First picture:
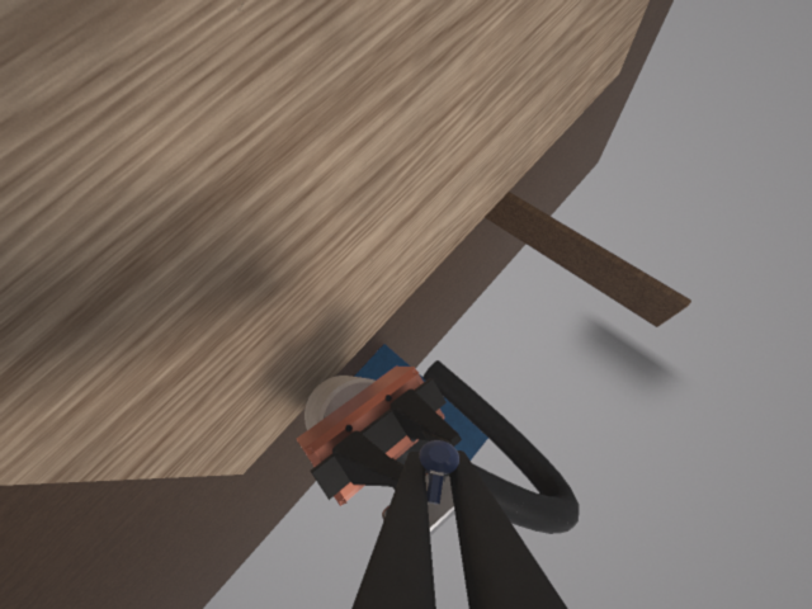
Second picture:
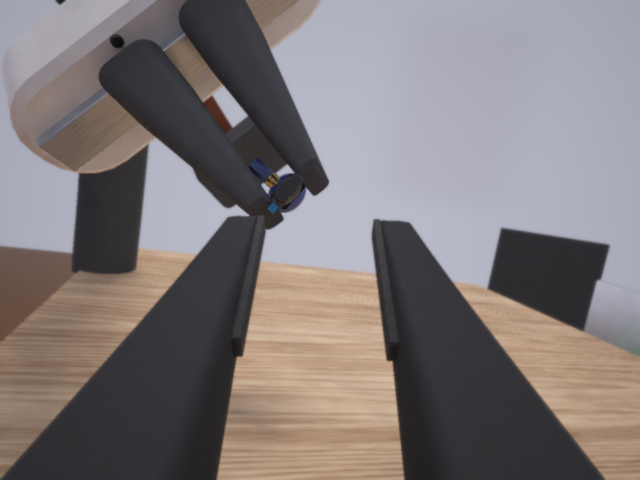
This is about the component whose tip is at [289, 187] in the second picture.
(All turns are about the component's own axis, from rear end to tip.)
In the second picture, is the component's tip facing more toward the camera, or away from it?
Toward
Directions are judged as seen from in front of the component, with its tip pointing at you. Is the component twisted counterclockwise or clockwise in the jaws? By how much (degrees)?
Counterclockwise, 12°
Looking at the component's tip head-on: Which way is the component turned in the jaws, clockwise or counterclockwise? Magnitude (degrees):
Counterclockwise, 12°
